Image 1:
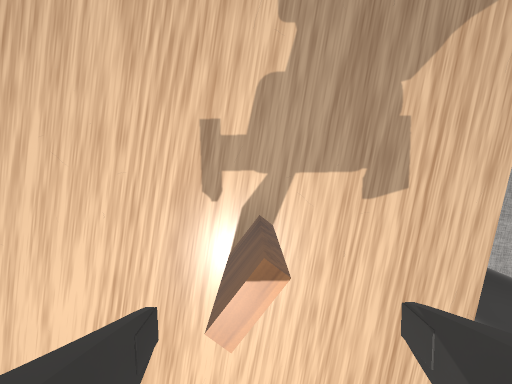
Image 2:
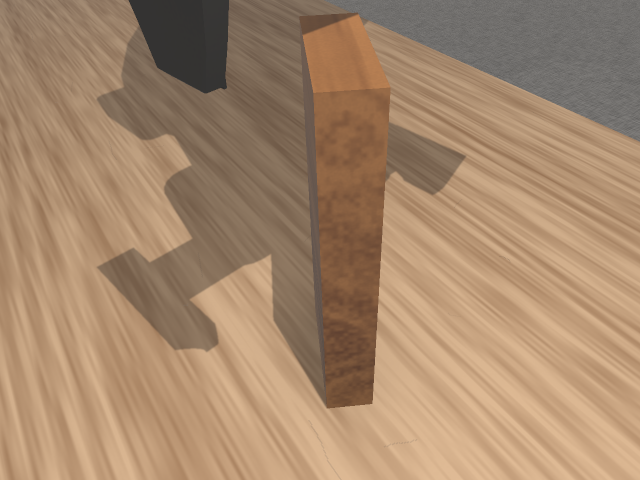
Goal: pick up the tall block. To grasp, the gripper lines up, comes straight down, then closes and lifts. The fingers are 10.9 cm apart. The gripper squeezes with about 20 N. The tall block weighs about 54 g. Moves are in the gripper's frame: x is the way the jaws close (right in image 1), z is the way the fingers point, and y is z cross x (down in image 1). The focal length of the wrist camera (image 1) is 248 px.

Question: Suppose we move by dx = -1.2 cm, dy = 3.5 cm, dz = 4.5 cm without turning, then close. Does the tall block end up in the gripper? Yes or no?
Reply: No

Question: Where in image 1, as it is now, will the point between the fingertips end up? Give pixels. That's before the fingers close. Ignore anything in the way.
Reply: [255, 332]

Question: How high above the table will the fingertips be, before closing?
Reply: 8.0 cm

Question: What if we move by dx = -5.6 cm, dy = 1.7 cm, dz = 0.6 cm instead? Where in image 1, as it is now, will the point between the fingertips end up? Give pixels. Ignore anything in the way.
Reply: [162, 349]

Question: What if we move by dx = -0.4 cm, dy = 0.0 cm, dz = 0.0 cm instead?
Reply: [271, 321]

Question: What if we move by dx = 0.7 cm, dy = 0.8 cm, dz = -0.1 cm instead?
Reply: [294, 338]

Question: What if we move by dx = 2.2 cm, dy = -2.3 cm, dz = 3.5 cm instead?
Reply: [310, 246]

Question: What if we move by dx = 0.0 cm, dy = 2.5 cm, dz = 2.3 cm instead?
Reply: [276, 339]

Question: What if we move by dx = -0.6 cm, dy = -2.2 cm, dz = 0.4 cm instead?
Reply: [265, 269]

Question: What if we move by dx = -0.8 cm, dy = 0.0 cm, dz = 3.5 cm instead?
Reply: [259, 286]
